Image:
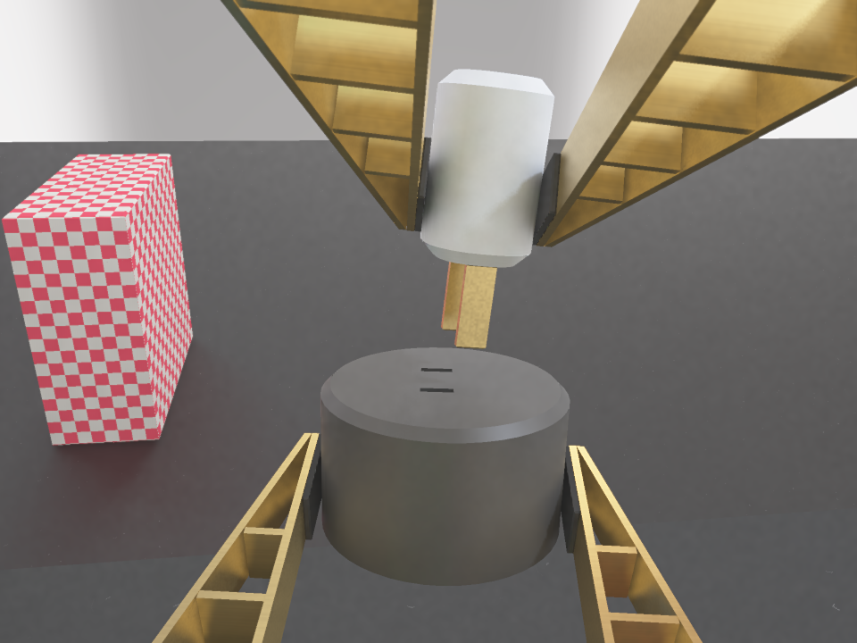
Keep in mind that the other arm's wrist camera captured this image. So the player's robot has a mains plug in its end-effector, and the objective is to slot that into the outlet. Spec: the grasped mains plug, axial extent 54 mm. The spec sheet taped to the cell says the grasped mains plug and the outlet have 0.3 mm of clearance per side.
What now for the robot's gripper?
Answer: Swing the mains plug's rear end 5° left, pivoting on its tip. Turn it 12° clockwise, as seen from its rear end. Move the mains plug 5.2 mm left and 1.0 mm toward the camera. Then push it straight in.
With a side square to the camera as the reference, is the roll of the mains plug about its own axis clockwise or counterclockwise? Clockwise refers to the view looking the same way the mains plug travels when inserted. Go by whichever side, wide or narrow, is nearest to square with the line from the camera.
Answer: Counterclockwise
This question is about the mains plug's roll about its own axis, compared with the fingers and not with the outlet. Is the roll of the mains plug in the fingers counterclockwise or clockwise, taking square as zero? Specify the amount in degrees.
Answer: 12° counterclockwise
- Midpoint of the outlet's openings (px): (436, 379)
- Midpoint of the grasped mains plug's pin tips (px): (462, 338)
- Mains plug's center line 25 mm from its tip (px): (477, 222)
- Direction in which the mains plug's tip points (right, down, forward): [-0.12, 0.96, 0.25]
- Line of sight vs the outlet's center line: 70°
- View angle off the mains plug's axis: 74°
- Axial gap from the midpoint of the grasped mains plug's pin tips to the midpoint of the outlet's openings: 9.1 mm
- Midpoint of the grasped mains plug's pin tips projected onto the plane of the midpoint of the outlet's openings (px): (460, 379)
